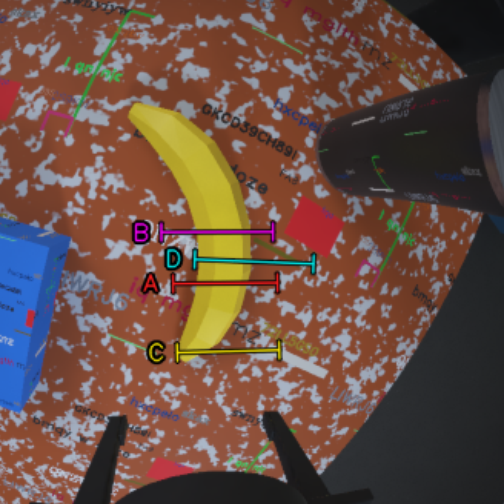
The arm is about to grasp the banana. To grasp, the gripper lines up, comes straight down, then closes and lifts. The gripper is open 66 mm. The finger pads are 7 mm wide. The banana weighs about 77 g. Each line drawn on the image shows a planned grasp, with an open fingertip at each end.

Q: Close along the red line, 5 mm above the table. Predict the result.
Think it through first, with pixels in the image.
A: Open fingertips: (173, 283) and (277, 282)
Way in: clear.
The fingers overlap it by 22 mm from their tips.
Width at the pads: 30 mm
Once gripped, the pads press on it about 5° from head-on.
Weight: about 77 g
Center of mass: (208, 231), 33 mm horizontally from the middle of where it's gripped
The pads can hold that.
Answer: It's held firmly, and lifts cleanly.
